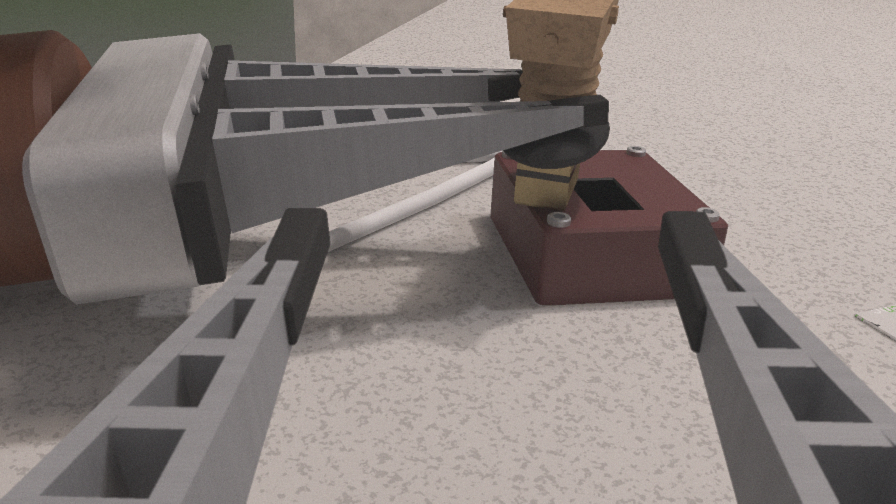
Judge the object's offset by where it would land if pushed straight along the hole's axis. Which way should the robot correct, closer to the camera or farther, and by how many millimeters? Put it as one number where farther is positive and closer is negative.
+8 mm

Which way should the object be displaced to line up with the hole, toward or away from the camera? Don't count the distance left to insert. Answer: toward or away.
away

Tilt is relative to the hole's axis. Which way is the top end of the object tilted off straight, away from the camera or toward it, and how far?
Toward the camera, 2 degrees

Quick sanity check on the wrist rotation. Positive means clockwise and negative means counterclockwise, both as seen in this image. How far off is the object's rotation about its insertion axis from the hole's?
26°

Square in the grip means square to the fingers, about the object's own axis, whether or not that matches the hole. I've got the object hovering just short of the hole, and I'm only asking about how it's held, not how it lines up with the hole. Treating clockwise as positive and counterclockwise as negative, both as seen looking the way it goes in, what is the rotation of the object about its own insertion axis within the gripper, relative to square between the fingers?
27°

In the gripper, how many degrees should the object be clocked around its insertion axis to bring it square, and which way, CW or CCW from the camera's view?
27° CCW

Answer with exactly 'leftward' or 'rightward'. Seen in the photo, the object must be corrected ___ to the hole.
rightward
